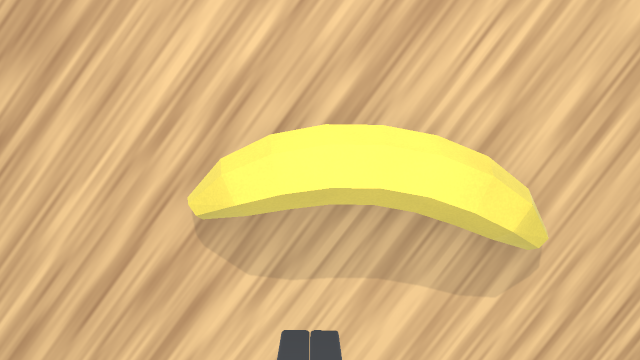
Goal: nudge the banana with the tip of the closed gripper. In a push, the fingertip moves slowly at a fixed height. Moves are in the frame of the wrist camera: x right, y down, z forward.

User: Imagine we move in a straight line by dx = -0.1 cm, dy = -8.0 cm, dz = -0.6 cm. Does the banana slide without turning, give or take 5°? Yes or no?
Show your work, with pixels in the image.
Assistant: The push goes from (309, 340) to (306, 111).
In the image, it goes mostly up.
The center of mass is at (375, 179).
The push's line passes left of the center of mass.
Pushing up, left of the center of mass, turns it clockwise.
Answer: No

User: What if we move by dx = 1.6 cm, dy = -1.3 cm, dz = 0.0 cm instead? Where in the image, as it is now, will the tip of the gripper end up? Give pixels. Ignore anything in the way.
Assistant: (354, 302)

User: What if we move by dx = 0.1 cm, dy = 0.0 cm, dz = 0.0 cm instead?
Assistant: (314, 340)
